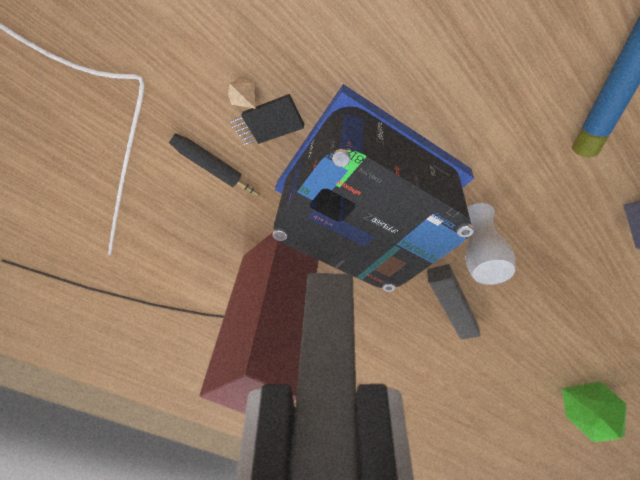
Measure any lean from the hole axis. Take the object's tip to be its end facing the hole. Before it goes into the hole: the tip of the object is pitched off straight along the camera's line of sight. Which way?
Away from the lens

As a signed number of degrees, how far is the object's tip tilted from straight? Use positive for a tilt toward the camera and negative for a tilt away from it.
-5°

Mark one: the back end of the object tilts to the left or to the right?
right

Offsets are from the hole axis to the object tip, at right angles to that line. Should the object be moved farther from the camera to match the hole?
Yes

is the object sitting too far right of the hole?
yes

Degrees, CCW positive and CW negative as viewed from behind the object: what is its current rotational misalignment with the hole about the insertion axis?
33°

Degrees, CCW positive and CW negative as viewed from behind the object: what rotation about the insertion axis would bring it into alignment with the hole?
-33°

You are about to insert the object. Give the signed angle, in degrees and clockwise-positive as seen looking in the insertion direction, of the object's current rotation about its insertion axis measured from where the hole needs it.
-33°
